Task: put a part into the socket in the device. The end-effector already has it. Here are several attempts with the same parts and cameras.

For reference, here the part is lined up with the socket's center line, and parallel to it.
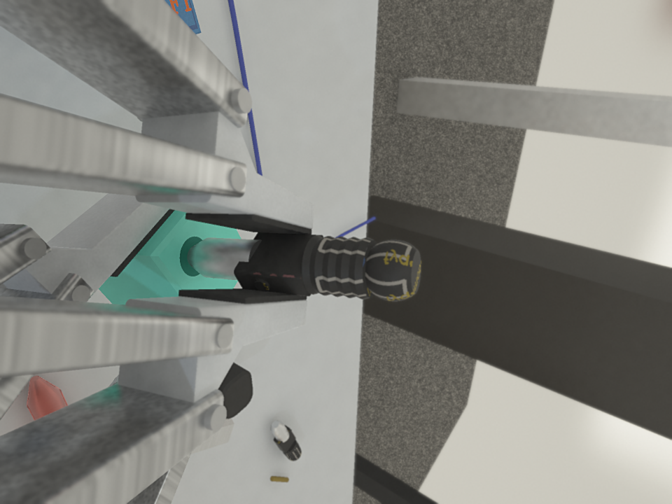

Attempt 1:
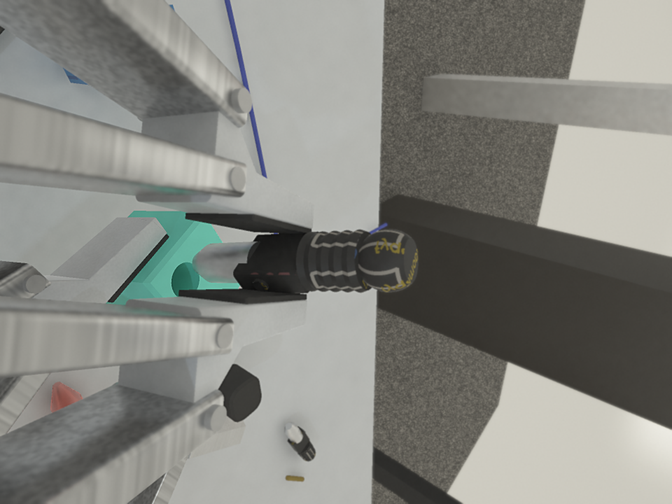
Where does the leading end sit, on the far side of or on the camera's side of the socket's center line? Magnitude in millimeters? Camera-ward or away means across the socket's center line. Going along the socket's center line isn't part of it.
6.0 mm to the camera's side
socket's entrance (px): (185, 280)
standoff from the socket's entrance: 11.2 mm

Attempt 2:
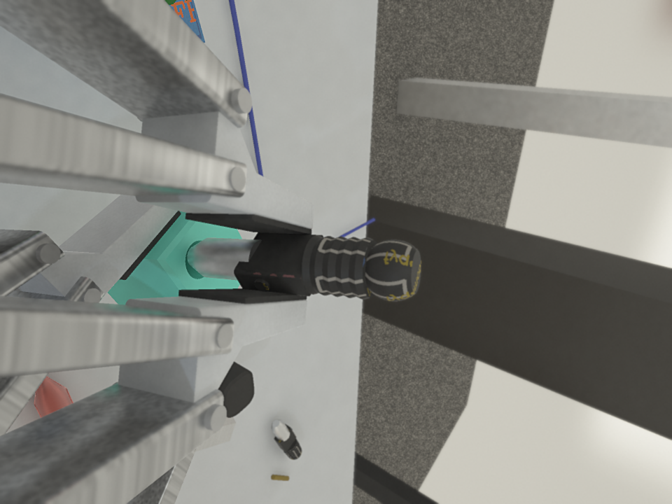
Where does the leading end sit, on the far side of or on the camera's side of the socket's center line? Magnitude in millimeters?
4.4 mm to the camera's side
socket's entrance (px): (199, 259)
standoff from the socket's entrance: 1.9 mm

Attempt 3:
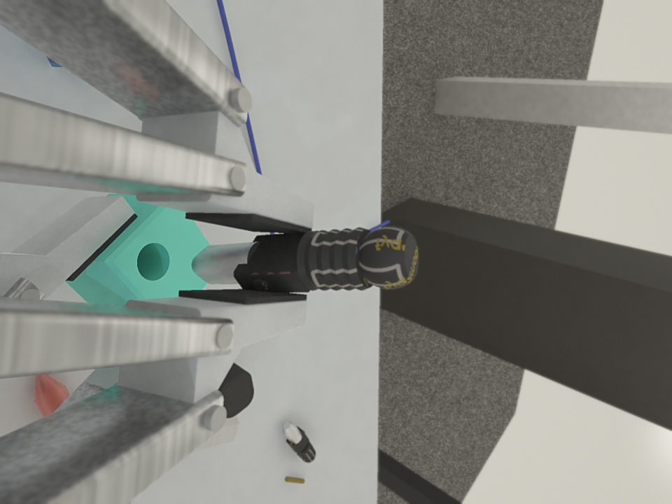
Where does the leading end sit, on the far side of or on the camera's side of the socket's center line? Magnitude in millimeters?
3.3 mm to the far side
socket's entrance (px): (153, 261)
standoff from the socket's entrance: 16.8 mm
